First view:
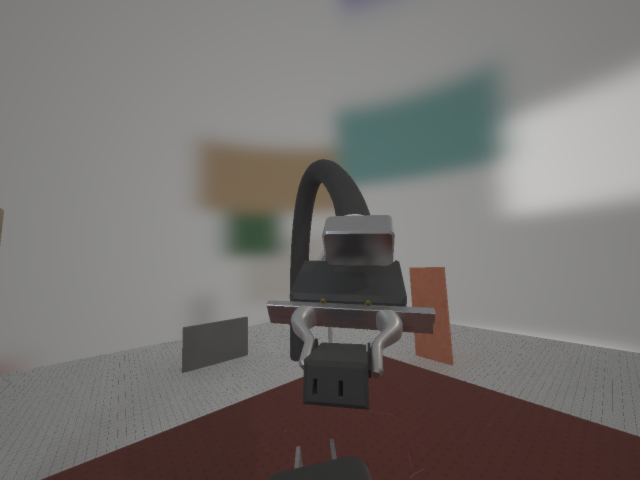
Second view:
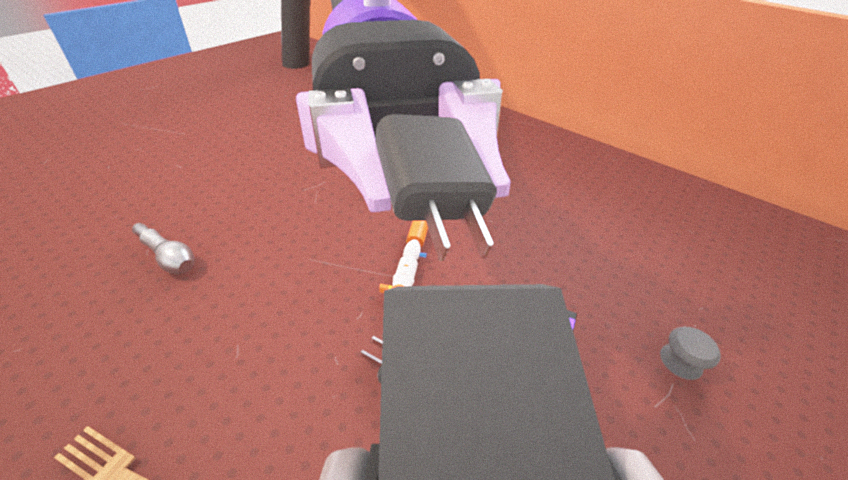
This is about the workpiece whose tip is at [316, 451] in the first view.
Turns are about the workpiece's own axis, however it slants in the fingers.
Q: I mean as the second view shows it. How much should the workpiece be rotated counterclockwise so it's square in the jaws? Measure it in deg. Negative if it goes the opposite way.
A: 9.5
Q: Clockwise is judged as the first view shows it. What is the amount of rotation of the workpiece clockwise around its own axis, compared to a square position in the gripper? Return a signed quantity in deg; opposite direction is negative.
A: -9.5
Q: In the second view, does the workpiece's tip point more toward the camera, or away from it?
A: Toward
